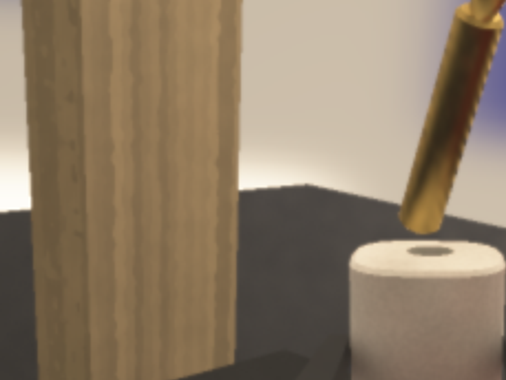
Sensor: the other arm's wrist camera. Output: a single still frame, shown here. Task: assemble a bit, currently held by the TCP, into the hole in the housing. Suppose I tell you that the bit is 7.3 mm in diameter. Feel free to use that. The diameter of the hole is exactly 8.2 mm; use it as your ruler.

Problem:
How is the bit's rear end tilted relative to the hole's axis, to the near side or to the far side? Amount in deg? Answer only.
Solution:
Near side, 24 degrees

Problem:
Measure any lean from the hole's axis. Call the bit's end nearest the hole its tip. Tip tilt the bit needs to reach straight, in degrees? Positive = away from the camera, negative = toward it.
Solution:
-24°
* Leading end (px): [418, 223]
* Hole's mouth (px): [430, 250]
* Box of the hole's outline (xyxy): [406, 245, 454, 256]
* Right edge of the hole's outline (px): [454, 251]
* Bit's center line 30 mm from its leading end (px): [466, 60]
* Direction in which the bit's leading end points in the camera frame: [-0.24, 0.72, 0.65]
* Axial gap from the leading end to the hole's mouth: 4.5 mm
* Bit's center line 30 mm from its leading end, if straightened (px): [419, 36]
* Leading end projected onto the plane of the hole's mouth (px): [418, 249]
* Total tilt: 28 degrees
